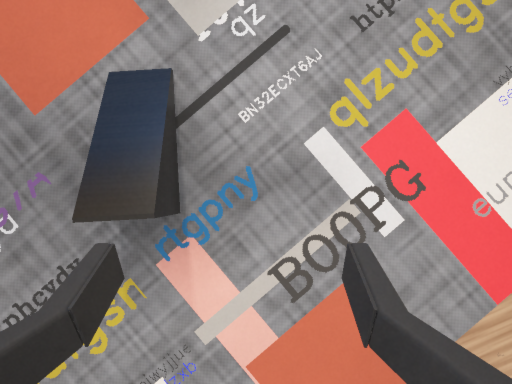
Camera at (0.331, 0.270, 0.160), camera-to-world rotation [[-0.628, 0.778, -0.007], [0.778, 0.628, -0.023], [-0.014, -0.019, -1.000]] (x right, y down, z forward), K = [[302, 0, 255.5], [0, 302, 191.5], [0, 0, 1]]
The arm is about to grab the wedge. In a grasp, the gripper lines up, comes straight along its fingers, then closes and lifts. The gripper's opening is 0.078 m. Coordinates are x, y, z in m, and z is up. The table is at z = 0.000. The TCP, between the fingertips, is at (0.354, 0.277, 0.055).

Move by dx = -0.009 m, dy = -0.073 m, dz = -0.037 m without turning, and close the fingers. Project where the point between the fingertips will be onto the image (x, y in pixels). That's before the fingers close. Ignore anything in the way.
(131, 133)

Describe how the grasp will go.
It's held firmly, and lifts cleanly.

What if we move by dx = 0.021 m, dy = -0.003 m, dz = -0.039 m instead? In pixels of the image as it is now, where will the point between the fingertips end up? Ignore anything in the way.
(207, 274)

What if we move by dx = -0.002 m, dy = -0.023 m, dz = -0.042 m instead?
(206, 209)

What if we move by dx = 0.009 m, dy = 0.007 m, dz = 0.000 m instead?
(230, 294)

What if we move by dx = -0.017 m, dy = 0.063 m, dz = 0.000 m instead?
(404, 336)

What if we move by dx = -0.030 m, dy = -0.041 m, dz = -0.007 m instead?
(198, 126)

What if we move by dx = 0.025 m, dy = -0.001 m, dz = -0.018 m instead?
(194, 297)
